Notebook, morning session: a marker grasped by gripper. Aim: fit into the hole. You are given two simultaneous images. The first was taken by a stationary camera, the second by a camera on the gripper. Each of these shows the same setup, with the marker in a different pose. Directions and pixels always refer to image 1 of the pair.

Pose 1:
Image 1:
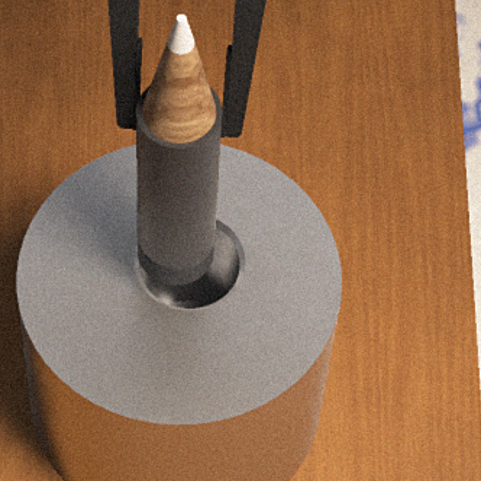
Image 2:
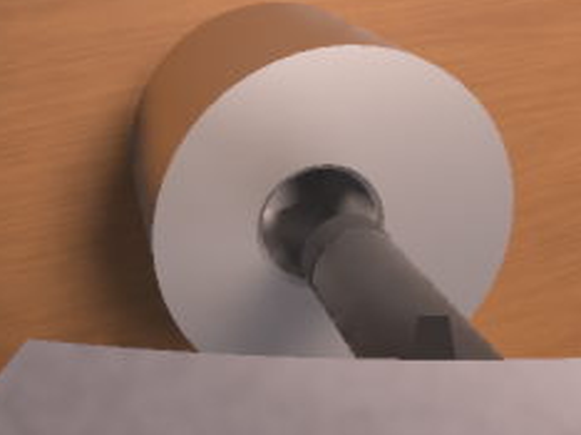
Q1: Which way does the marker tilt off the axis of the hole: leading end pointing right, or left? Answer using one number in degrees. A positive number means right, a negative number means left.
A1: 0.0

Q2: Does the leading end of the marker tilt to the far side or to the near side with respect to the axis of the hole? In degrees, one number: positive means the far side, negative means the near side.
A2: 0.0

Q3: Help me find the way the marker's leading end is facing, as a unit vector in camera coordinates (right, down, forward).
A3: [0.01, 0.40, 0.92]

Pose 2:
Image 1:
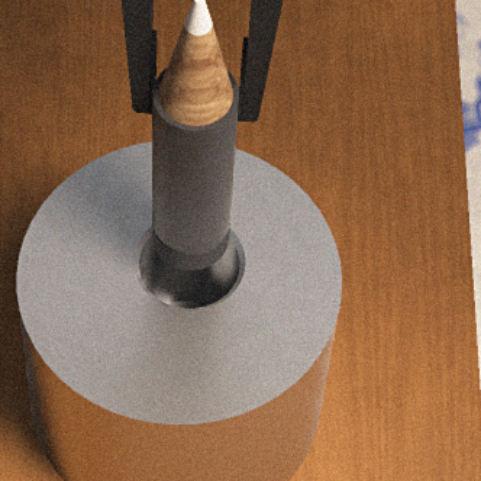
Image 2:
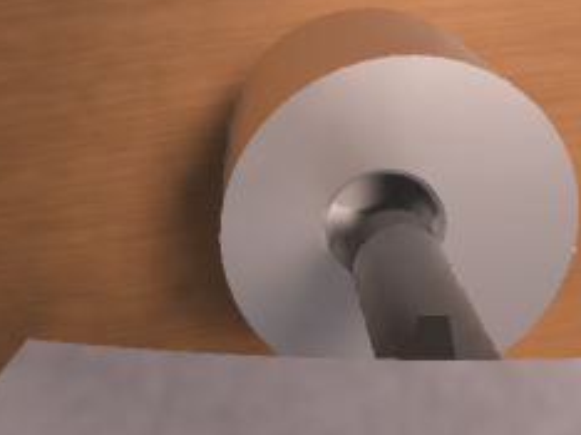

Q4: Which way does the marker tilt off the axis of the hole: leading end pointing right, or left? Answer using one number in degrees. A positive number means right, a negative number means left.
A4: 0.0

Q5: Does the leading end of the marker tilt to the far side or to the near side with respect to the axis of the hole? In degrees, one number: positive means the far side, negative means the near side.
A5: 0.0

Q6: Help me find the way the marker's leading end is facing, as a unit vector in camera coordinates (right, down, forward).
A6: [0.01, 0.40, 0.92]

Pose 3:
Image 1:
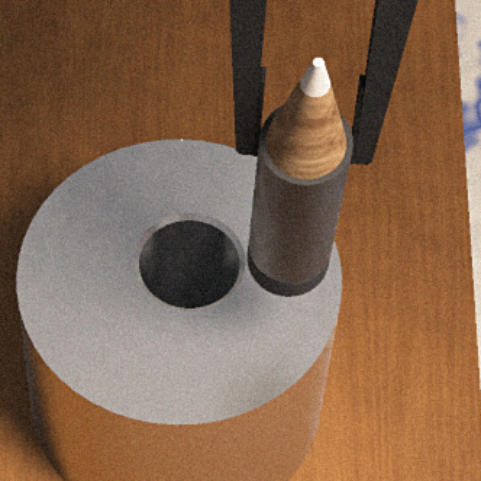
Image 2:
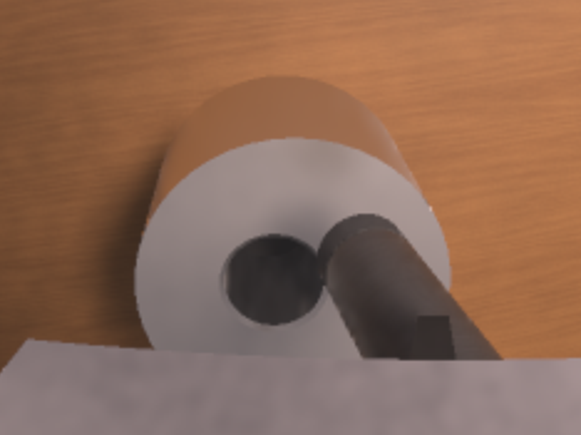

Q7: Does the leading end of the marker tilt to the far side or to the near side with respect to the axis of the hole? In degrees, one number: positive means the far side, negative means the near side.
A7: 7.3

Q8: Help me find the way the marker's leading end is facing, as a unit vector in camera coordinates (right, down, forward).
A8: [0.02, 0.28, 0.96]

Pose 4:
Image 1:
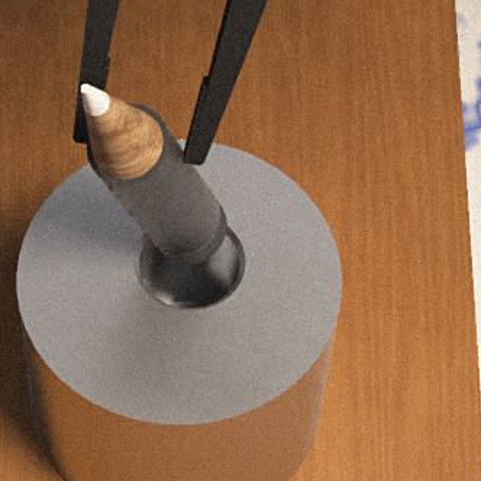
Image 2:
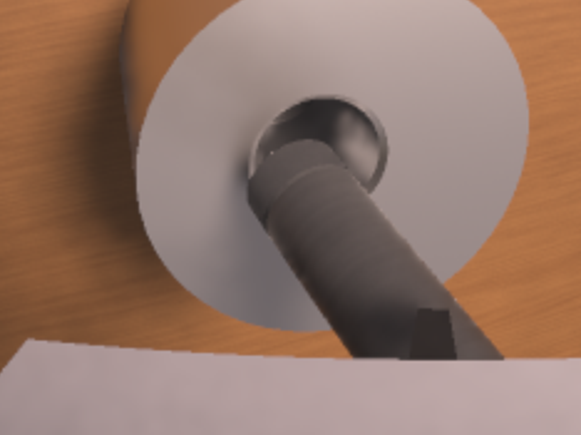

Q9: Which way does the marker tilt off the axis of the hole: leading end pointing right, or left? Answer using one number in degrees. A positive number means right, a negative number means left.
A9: 13.8

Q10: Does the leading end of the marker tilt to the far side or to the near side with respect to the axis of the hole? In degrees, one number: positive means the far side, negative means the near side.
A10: 13.1

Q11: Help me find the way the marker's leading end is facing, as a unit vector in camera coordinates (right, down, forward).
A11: [0.26, 0.19, 0.95]
